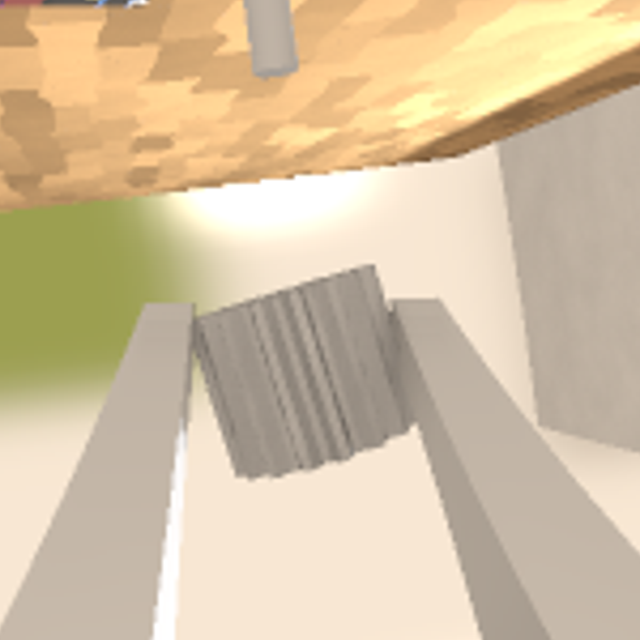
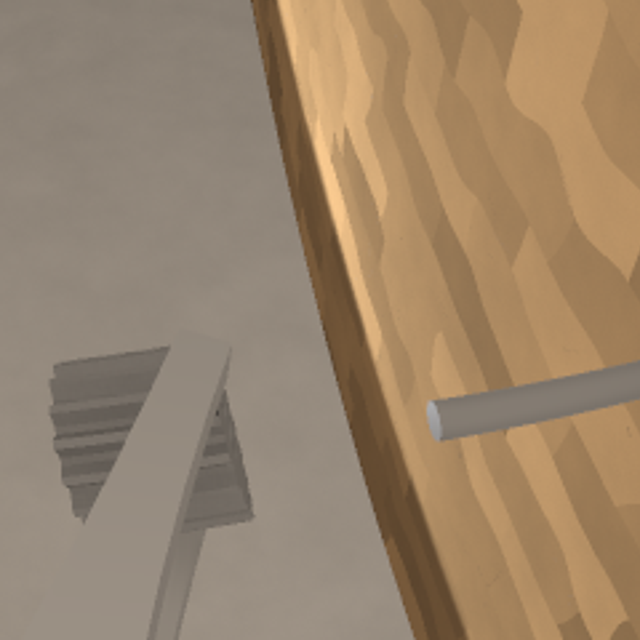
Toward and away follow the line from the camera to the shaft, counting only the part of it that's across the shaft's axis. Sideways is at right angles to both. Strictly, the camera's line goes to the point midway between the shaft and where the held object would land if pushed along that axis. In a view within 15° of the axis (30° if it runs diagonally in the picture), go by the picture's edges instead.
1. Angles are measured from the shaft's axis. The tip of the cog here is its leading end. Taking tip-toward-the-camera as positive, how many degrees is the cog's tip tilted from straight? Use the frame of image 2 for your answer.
7 degrees

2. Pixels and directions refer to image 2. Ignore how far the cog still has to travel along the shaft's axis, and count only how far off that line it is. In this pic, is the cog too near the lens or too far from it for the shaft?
Too near

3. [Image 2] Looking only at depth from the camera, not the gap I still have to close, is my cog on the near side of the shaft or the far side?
It's on the near side.

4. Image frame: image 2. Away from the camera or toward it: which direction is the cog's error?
Toward the camera.

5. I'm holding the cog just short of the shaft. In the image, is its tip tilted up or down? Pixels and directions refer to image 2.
Up

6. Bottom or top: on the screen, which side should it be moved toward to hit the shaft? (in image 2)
bottom

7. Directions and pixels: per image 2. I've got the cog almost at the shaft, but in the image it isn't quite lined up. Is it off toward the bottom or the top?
top

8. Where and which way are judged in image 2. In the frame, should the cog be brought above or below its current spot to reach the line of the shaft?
Below
